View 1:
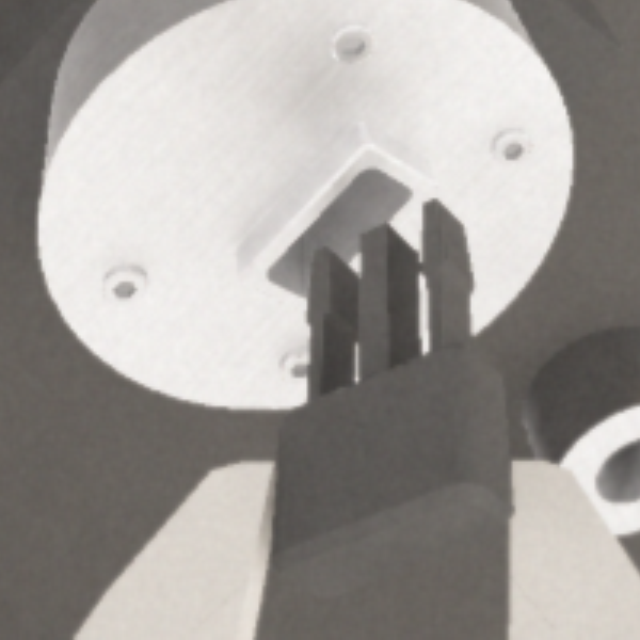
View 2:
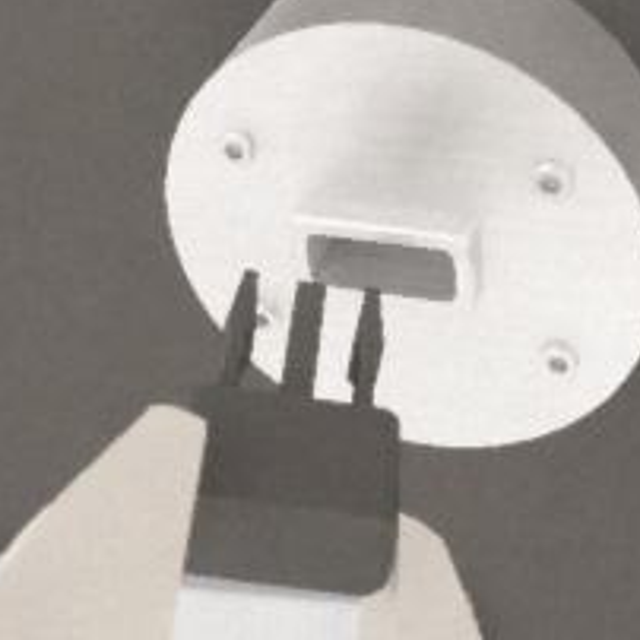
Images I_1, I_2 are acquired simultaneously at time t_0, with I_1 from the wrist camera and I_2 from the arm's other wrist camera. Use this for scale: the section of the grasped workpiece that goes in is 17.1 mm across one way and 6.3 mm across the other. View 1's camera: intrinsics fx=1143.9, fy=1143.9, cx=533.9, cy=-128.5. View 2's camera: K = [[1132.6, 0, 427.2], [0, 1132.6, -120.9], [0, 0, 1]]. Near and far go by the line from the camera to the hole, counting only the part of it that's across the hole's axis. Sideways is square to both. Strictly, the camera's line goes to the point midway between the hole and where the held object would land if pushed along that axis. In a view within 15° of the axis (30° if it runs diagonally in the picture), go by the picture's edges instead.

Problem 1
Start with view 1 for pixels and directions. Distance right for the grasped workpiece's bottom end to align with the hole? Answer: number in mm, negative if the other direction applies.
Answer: -5

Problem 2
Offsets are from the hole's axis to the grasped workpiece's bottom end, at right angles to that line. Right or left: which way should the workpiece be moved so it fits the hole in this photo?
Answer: left

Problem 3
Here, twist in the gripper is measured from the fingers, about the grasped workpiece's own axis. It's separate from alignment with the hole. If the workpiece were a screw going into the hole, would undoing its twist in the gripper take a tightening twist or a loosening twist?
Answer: It would take a tightening twist of 28 degrees.

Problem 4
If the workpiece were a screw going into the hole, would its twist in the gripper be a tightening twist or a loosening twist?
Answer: It would be a loosening twist of 28 degrees.

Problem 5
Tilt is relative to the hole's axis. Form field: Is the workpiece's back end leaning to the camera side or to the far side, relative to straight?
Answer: The back end leans 10° to the far side.

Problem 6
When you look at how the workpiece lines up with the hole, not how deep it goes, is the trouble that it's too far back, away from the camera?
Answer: No

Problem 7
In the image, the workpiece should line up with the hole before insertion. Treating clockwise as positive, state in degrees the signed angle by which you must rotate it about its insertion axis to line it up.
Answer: -14°

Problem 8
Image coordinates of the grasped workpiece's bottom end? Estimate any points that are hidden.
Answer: [389, 239]

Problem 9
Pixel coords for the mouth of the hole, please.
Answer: [339, 234]

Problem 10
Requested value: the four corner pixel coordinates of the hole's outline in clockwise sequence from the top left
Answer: [368, 163], [418, 192], [311, 302], [260, 277]

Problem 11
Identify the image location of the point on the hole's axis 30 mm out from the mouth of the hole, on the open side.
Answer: [388, 455]

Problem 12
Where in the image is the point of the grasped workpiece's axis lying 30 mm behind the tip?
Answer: [392, 530]

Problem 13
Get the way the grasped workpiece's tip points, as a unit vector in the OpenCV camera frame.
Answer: [-0.11, -0.58, 0.80]

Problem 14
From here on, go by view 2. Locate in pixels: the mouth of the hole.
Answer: [380, 268]

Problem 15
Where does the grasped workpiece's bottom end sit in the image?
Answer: [308, 301]

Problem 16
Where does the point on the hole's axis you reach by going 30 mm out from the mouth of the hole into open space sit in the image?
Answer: [283, 482]

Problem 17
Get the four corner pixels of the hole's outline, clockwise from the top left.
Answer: [303, 232], [454, 251], [458, 304], [310, 284]

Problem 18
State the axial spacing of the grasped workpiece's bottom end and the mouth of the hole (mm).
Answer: 7 mm

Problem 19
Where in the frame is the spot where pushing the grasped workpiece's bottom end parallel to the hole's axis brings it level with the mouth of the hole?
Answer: [330, 259]

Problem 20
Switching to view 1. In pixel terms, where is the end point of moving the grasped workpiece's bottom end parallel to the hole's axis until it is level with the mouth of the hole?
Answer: [377, 197]

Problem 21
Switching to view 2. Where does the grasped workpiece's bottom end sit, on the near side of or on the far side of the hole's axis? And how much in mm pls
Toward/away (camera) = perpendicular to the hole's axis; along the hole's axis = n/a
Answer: Far side, 2 mm

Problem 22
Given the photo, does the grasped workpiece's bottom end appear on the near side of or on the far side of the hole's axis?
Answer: Far side

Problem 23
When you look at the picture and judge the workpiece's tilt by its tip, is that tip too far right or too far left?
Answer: The tip is too far left.

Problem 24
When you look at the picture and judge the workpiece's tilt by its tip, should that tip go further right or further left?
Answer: The tip should go further right.
